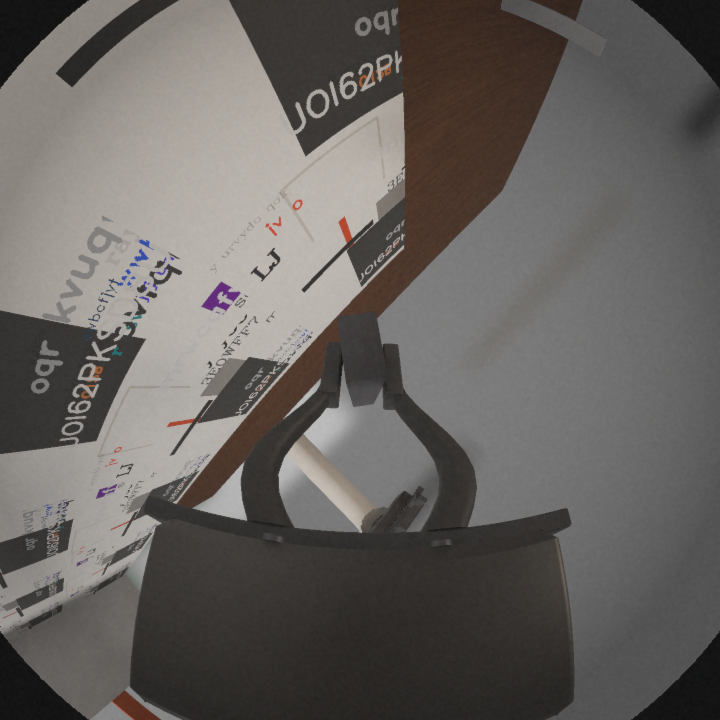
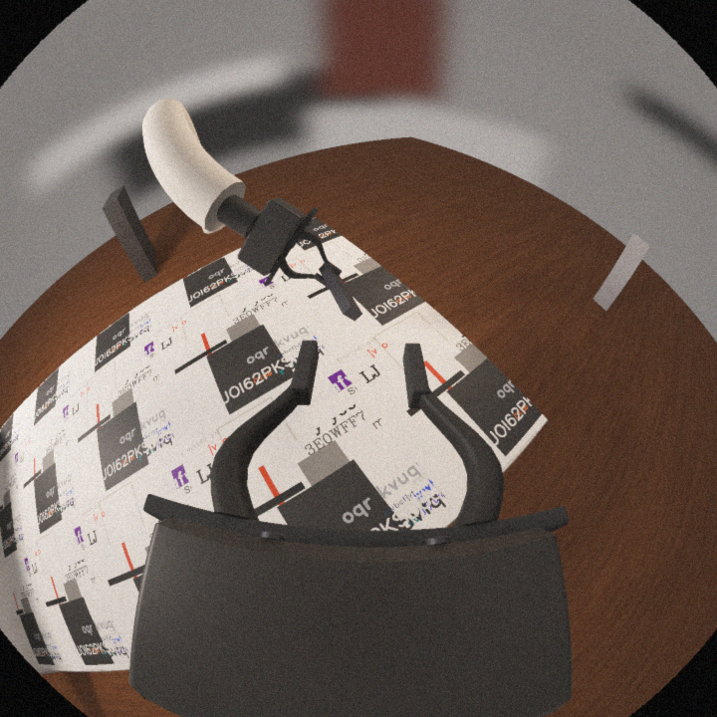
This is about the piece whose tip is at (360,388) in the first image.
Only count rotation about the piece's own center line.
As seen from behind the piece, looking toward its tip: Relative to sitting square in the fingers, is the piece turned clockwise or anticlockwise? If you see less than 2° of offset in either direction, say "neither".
anticlockwise

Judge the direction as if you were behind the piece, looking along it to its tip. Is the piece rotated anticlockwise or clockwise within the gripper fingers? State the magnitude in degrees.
10.2° anticlockwise

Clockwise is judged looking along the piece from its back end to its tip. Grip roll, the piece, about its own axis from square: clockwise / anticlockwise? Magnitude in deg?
10.2° anticlockwise

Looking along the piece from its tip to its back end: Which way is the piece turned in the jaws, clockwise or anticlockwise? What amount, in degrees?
10.2° clockwise
